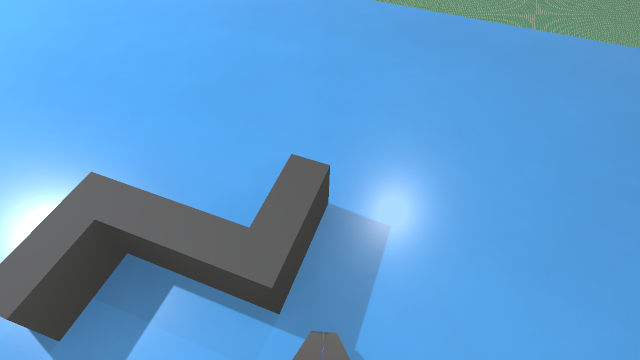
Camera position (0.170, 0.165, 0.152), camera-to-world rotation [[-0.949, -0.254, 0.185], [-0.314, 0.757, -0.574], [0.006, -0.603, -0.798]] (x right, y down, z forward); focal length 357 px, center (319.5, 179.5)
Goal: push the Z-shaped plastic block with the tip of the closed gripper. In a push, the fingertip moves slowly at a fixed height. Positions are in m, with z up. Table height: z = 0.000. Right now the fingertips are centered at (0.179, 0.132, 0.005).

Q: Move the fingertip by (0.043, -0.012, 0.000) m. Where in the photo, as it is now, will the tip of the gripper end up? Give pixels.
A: (237, 277)

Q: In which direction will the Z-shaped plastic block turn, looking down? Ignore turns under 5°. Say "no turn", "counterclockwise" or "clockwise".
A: no turn
